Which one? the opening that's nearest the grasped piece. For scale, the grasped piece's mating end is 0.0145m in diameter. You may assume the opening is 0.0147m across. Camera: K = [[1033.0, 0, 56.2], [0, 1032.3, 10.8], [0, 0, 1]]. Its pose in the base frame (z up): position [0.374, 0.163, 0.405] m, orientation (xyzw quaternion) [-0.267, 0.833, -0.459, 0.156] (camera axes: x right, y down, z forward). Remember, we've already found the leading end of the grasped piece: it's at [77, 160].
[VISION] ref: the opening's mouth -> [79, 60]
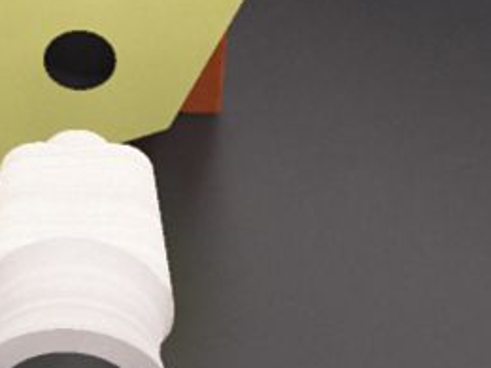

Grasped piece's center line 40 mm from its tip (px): [71, 323]
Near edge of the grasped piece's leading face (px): [78, 130]
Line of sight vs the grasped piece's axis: 38°
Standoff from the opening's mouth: 23.0 mm
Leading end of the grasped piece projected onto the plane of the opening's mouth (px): [79, 86]
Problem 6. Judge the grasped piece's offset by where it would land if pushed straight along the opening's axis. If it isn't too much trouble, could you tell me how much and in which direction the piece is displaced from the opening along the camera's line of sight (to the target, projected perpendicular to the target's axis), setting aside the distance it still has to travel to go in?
6.3 mm away from the camera
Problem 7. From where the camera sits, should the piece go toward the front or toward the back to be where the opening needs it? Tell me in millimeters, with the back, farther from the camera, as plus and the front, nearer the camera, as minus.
-6.3 mm
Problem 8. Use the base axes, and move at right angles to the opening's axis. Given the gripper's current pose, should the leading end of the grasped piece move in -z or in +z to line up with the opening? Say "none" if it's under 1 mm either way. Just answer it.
+z
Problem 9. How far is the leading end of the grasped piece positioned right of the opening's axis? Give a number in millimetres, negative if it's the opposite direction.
0.2
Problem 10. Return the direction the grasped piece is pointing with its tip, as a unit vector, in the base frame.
[0.55, -0.83, -0.05]
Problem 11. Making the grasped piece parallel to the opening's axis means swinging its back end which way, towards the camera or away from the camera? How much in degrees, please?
Away, 3°
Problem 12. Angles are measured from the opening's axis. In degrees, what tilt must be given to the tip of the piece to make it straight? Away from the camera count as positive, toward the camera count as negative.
-3°
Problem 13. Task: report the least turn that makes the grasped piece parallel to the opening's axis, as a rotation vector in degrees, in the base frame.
[-2, -1, 0]
